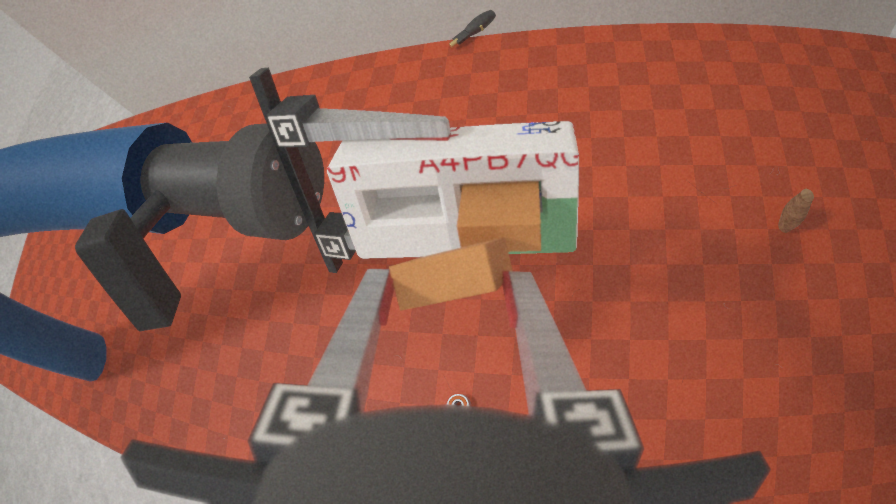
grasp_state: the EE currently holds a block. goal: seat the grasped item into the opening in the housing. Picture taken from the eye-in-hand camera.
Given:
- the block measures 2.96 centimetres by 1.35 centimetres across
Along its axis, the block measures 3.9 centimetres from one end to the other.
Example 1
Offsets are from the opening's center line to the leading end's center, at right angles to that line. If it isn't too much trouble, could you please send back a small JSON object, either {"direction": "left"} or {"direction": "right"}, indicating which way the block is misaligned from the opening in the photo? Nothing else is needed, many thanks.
{"direction": "right"}

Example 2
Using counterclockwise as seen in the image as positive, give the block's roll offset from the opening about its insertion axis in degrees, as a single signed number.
13

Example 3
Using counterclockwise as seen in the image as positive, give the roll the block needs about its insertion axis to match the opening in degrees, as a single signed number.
-13

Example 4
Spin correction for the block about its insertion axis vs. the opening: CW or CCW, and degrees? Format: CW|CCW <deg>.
CW 13

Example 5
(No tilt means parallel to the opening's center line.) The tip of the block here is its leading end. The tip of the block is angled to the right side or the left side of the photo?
It is angled to the right side.

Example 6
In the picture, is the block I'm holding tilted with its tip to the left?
No

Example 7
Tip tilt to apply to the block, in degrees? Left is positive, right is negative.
+16°

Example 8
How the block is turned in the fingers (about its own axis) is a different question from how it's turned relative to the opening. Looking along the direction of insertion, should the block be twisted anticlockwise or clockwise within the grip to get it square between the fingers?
clockwise

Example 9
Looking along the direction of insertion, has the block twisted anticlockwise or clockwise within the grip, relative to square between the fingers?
anticlockwise

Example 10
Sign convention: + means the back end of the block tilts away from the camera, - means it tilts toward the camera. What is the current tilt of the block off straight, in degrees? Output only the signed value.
-37

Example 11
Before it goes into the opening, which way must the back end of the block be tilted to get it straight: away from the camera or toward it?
The back end must be tilted 37° away from the camera.
